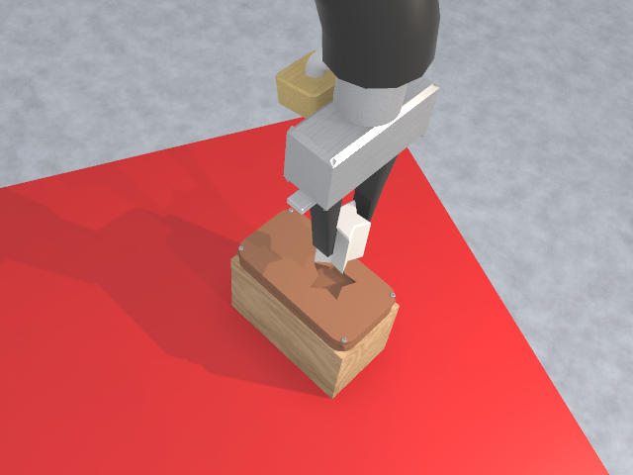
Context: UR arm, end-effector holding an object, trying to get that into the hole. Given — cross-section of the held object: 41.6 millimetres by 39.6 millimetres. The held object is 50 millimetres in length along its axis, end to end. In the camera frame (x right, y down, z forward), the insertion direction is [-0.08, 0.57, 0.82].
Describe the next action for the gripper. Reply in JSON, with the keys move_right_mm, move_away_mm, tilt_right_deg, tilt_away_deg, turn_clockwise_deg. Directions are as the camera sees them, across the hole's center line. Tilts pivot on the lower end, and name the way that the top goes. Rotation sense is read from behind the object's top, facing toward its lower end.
{"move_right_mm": -0.1, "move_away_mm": -0.1, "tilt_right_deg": 0, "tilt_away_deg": 0, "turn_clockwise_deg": 0}
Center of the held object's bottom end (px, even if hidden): (337, 253)
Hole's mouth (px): (332, 278)
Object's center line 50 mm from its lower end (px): (343, 217)
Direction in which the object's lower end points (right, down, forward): [-0.09, 0.57, 0.81]
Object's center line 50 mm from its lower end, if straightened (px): (343, 217)
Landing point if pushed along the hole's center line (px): (332, 278)
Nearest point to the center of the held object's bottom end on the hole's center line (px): (336, 253)
